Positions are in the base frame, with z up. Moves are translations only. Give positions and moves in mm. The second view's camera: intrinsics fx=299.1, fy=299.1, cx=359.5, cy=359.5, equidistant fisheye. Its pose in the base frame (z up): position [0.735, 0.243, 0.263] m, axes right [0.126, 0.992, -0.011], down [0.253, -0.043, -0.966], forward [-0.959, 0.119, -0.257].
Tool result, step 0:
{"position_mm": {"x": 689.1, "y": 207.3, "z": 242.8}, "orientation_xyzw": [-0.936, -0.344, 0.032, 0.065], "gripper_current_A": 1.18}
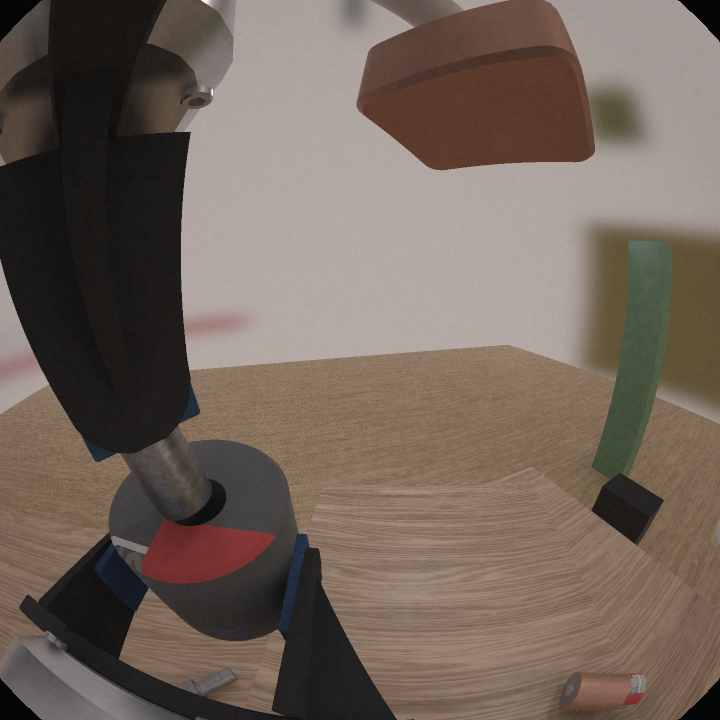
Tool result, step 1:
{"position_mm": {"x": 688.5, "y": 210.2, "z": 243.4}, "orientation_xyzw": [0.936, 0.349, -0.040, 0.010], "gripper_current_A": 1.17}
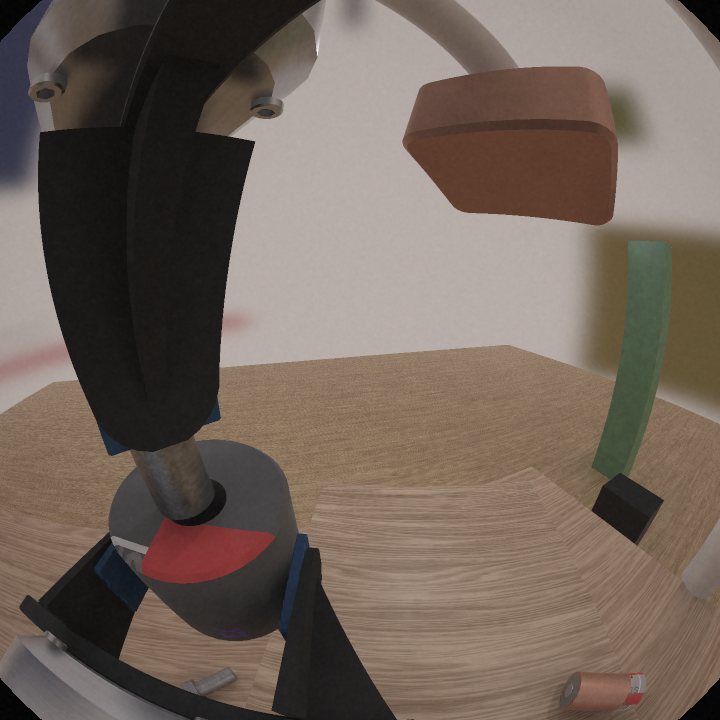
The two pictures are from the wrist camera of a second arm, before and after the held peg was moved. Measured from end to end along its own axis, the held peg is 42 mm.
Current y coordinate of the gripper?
210.2

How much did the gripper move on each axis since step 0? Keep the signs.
{"x": -0.6, "y": 2.9, "z": 0.6}
